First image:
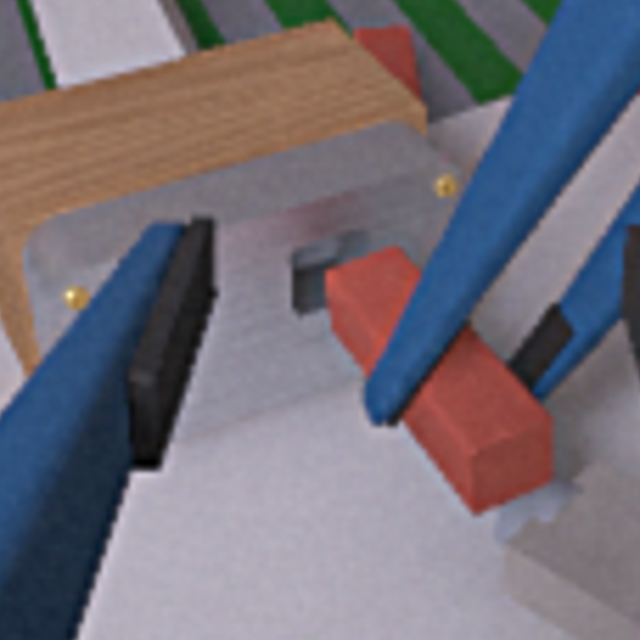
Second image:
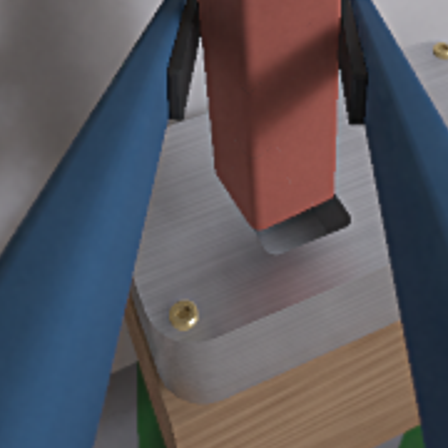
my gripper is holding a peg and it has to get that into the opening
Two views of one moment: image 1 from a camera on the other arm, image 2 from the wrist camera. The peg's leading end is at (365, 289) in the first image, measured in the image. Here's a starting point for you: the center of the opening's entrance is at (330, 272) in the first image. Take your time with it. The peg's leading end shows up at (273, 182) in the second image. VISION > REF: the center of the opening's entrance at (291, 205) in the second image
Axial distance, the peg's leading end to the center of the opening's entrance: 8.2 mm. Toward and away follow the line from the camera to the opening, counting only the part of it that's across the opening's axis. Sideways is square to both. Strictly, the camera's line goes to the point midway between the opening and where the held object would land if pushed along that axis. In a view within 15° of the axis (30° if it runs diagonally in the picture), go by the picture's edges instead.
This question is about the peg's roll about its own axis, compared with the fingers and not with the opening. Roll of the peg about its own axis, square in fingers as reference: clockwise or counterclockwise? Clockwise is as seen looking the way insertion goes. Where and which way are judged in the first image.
Counterclockwise

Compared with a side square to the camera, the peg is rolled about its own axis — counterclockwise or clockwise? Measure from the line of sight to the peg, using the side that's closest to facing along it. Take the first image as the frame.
Clockwise

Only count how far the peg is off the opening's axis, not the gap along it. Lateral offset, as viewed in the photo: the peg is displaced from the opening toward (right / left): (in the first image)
Right

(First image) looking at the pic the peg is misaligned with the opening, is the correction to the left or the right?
to the left

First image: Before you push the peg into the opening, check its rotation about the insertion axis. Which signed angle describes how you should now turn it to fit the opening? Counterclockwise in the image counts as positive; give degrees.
-4°

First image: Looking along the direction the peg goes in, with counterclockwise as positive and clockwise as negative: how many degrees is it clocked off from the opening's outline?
4°

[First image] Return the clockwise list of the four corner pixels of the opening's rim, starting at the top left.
(289, 249), (368, 225), (370, 293), (293, 318)

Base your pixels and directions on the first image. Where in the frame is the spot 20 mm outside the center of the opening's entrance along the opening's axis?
(375, 328)

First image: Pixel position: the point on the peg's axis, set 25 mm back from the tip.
(425, 362)

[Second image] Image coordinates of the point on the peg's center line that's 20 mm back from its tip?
(270, 99)

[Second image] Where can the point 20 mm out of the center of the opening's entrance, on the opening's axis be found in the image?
(290, 128)

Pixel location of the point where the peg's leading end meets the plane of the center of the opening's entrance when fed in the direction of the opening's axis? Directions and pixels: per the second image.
(274, 212)

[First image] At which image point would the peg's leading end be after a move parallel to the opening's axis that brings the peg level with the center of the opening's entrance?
(346, 266)
